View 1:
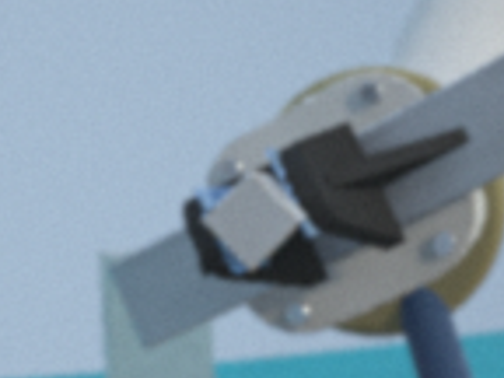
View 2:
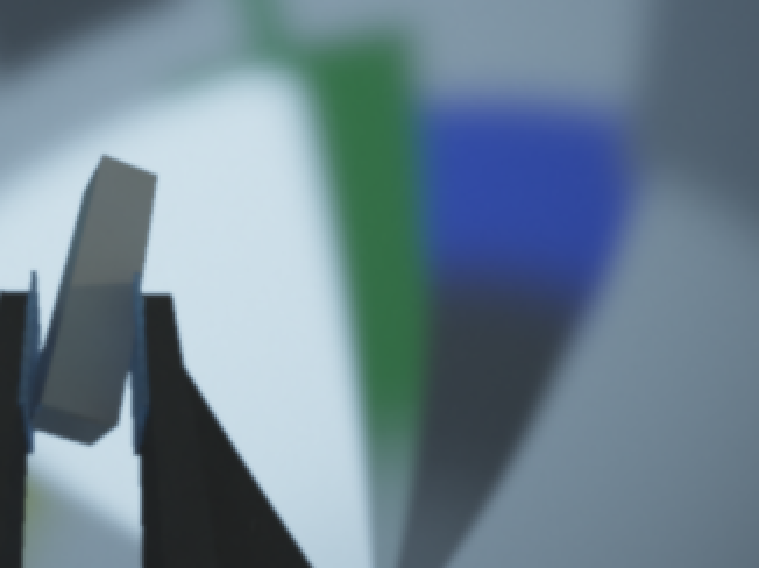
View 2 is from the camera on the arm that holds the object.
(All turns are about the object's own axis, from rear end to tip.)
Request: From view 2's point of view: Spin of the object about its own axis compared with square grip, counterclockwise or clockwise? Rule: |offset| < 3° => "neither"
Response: Clockwise
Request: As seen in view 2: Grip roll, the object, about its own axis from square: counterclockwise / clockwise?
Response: Clockwise
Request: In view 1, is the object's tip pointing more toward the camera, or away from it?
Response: Toward
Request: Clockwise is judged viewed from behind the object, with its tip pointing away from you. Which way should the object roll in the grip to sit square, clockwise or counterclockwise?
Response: Counterclockwise
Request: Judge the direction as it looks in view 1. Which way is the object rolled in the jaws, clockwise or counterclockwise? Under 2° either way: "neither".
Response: Counterclockwise
